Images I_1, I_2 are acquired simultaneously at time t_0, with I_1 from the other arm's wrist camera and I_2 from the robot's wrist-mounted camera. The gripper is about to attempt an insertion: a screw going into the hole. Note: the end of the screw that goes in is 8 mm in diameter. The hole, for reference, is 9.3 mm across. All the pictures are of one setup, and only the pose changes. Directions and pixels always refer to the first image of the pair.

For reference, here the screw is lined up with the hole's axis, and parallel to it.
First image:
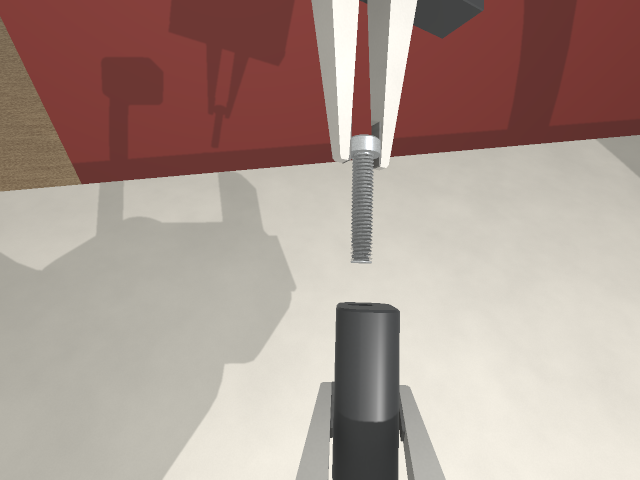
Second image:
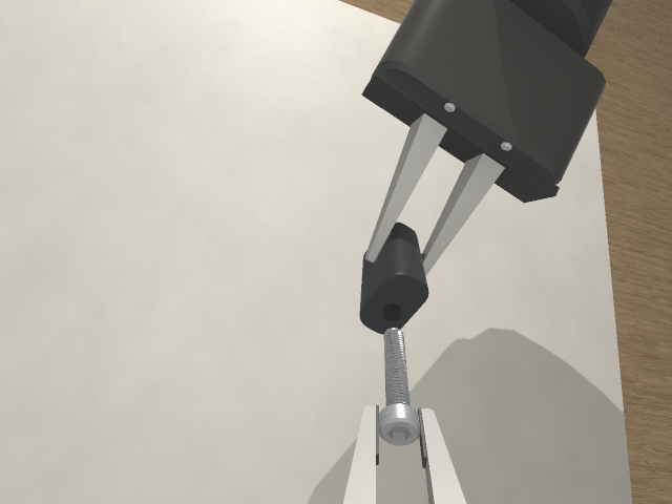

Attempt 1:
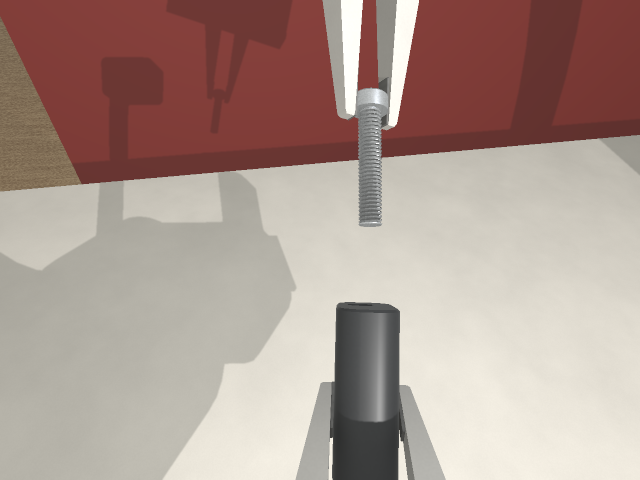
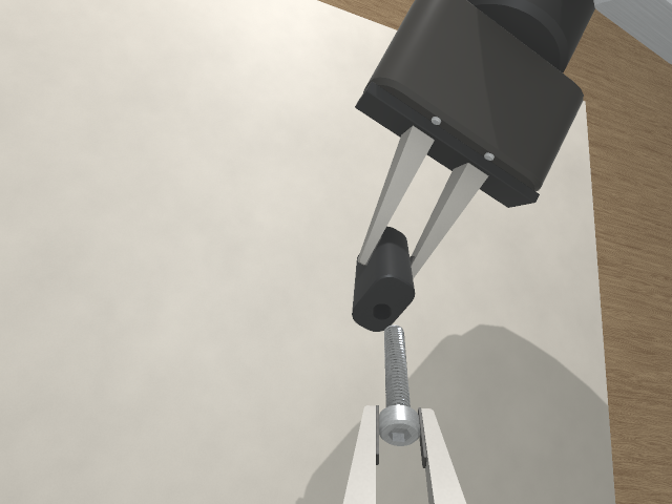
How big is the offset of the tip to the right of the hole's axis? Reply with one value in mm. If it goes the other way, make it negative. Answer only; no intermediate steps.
3
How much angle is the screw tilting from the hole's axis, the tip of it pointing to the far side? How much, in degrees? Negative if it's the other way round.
-1.7

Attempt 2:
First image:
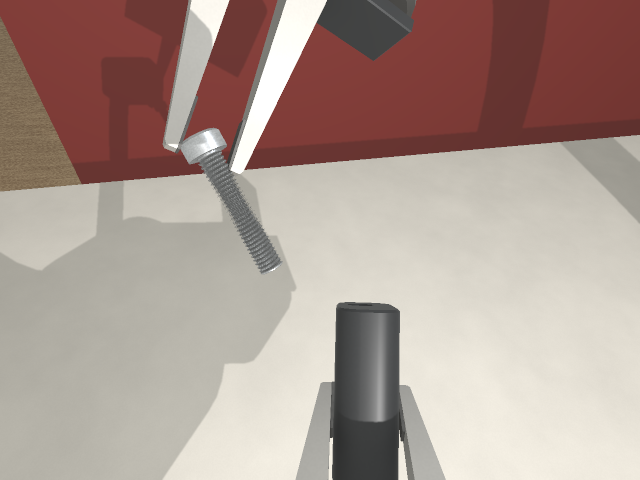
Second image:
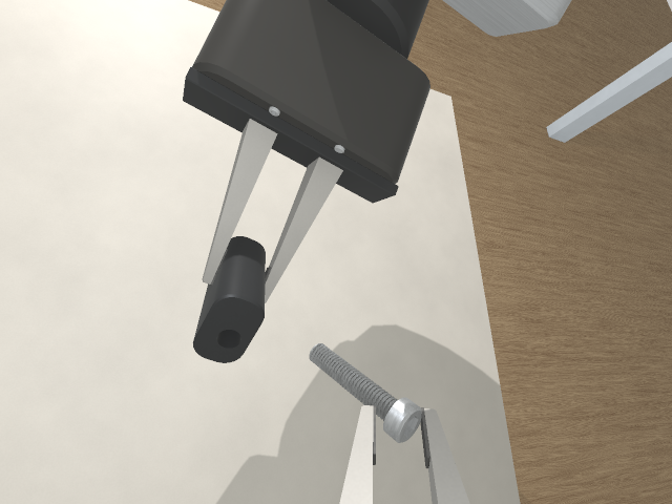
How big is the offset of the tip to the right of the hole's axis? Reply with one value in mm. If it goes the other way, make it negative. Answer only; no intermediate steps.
-30
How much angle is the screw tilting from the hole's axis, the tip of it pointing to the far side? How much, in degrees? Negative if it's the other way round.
17.7

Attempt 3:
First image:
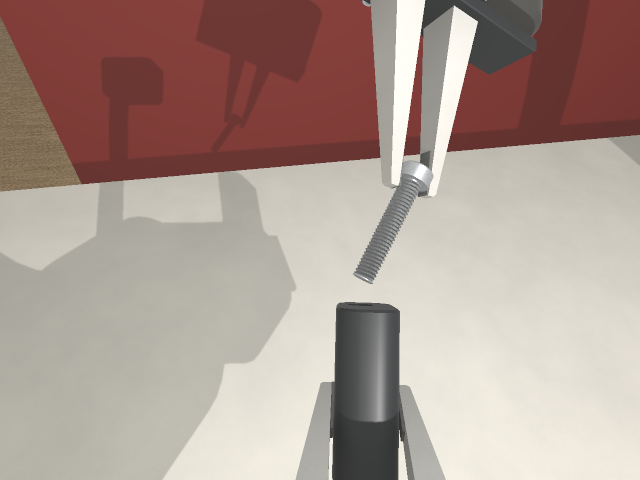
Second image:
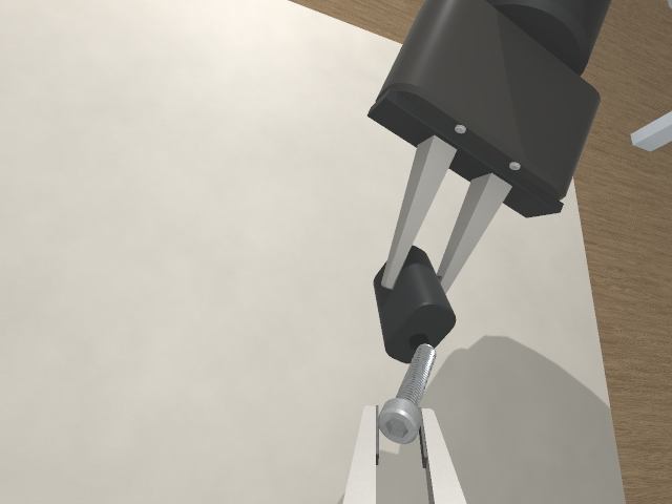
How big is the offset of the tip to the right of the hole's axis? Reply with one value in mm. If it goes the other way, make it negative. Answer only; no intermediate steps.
1
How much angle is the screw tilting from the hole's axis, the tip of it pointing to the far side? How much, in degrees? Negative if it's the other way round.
-6.1
